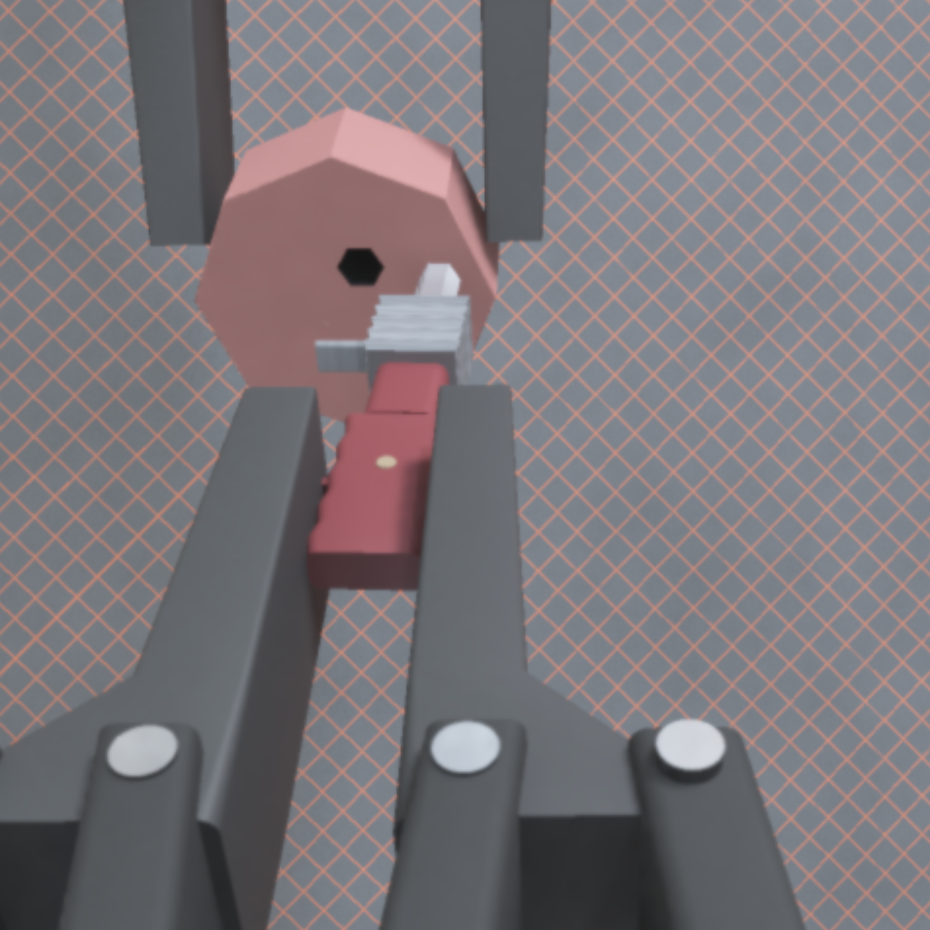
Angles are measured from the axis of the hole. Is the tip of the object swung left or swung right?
It's swung right.
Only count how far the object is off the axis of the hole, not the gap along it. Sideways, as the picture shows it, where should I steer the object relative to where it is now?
Further left
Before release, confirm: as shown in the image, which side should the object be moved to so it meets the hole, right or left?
Left
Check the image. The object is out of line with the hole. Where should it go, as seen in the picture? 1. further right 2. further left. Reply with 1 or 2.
2
